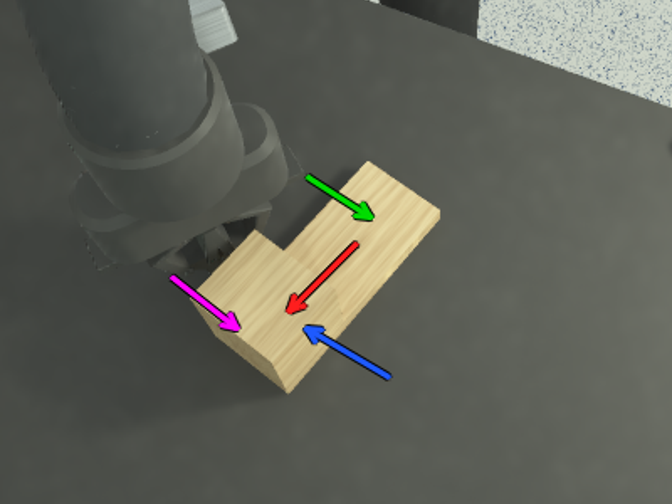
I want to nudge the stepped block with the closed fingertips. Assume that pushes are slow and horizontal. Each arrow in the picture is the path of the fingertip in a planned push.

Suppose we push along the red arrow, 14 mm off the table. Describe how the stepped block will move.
It slides along with almost no turn.
